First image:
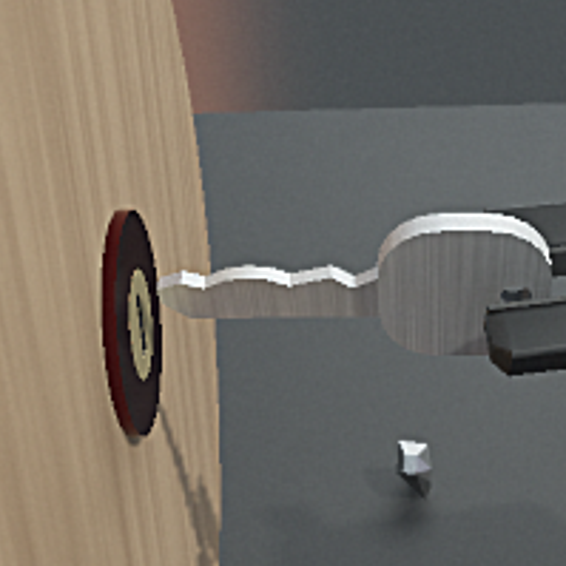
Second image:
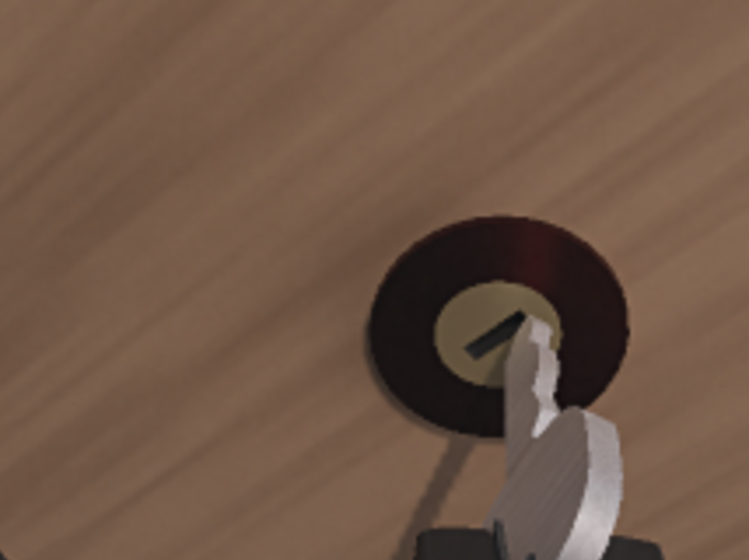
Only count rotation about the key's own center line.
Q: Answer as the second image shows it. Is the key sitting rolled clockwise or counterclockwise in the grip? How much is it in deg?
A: clockwise, 21.1°

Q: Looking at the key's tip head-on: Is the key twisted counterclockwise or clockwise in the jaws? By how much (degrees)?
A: counterclockwise, 21.1°

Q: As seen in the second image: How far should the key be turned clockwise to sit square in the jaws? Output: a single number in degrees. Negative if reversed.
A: -21.1
